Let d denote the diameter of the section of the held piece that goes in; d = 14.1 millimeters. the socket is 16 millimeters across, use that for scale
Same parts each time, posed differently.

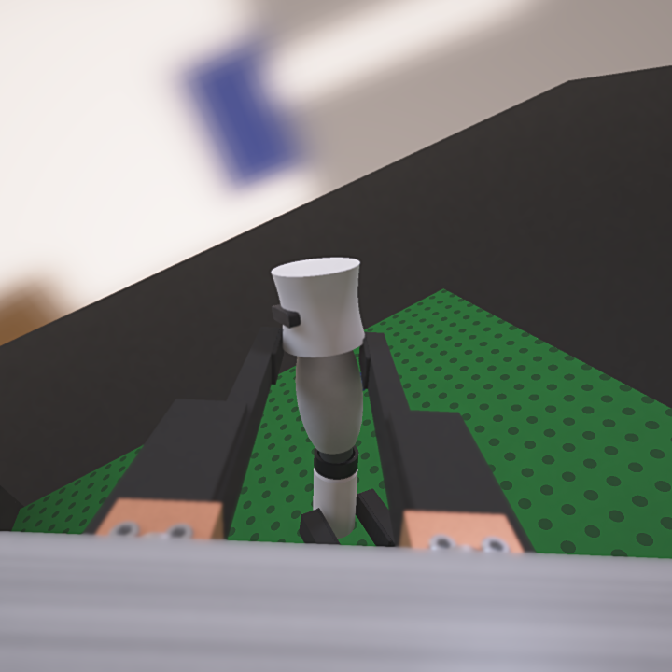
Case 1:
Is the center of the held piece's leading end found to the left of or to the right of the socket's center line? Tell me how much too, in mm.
0.1 mm right

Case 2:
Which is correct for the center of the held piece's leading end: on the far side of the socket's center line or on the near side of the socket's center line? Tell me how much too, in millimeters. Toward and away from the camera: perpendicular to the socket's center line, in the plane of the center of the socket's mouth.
2.8 mm to the near side

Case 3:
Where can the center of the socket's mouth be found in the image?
[336, 451]

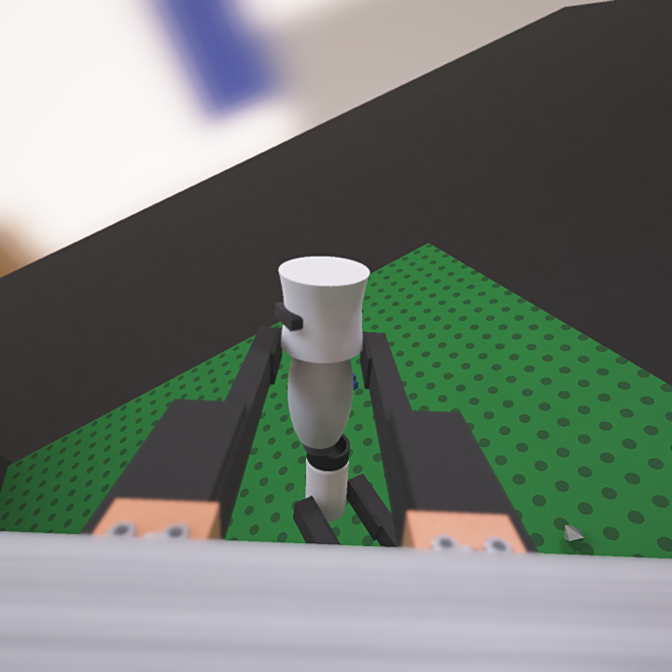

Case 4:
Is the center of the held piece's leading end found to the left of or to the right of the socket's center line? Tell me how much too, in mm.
4.2 mm left

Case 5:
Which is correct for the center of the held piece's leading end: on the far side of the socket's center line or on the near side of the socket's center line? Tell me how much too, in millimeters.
2.2 mm to the near side

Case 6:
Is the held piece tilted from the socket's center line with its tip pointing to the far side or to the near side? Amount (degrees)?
0°

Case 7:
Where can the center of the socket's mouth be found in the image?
[328, 443]
